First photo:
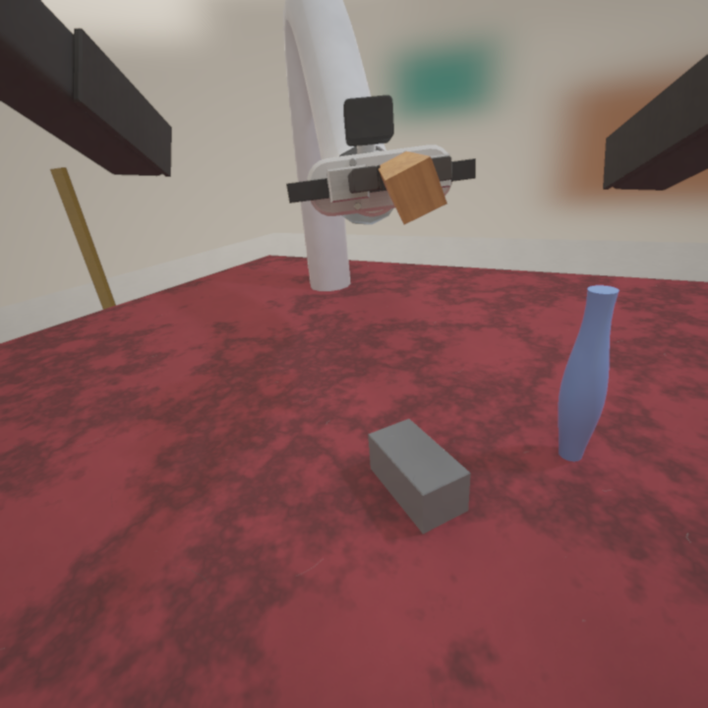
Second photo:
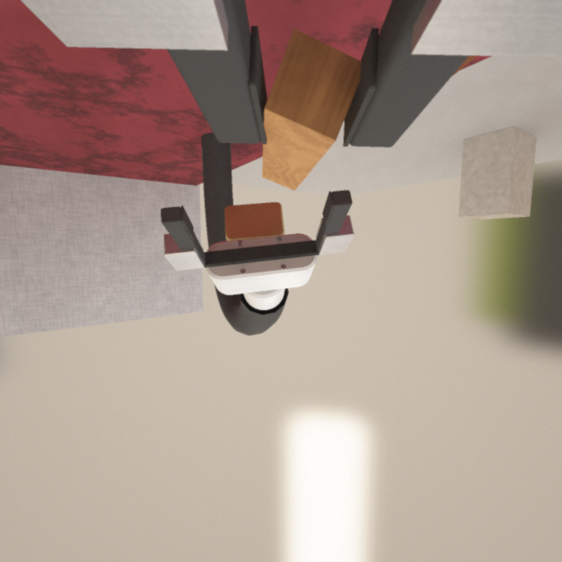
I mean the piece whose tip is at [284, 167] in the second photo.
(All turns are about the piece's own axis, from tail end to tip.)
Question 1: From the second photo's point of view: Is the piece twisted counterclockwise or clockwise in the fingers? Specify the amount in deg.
19.6° clockwise
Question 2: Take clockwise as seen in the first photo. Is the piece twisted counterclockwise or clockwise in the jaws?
counterclockwise
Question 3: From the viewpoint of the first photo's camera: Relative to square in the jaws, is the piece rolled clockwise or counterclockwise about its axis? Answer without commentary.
counterclockwise
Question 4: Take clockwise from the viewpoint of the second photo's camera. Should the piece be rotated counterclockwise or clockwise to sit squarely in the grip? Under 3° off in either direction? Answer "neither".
counterclockwise
